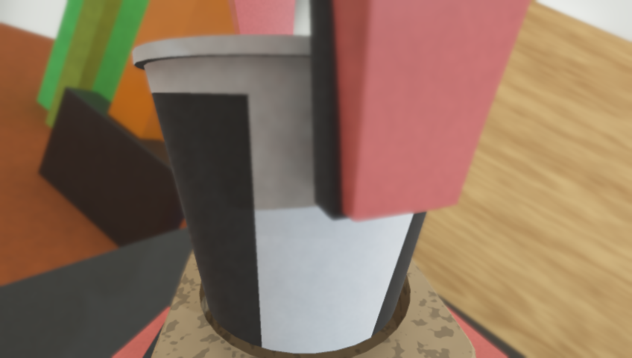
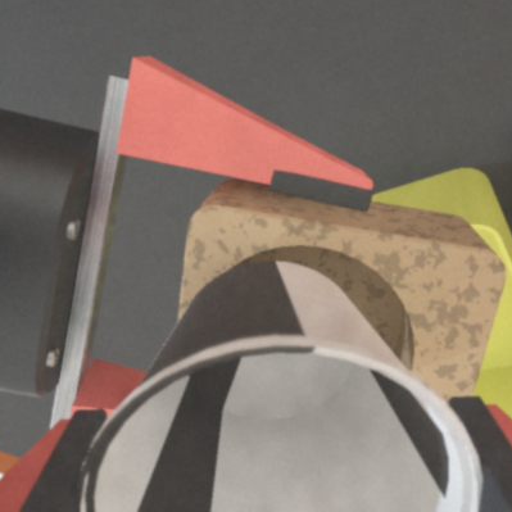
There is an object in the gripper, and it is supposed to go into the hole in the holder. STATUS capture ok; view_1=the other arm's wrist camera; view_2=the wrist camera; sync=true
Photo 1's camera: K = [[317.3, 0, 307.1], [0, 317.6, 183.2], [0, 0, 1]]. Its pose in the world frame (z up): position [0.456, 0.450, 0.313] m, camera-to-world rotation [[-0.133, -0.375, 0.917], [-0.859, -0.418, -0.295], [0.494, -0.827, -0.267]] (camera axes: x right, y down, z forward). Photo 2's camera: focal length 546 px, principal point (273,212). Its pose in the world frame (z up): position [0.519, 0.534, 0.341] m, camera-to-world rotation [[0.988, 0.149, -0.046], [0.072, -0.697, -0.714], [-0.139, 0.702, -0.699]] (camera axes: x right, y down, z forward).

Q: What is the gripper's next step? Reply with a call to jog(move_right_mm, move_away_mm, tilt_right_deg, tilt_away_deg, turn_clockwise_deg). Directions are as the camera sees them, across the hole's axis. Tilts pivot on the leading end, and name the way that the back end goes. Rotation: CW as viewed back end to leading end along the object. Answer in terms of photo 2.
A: jog(7.8, 2.0, -8, -3, 0)
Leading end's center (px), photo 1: (302,283)
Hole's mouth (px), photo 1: (305,273)
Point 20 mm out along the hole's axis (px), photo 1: (305,206)
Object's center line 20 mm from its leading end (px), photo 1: (304,204)
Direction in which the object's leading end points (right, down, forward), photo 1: [-0.03, 0.97, 0.25]
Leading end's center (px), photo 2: (270,344)
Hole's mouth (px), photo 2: (301,349)
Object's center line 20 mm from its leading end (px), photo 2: (273,399)
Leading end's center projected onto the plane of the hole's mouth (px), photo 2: (271,338)
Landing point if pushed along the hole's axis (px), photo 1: (302,294)
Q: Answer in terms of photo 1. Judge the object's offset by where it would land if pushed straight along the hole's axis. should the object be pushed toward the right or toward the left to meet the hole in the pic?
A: toward the right
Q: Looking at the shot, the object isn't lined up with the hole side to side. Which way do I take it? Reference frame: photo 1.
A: Right
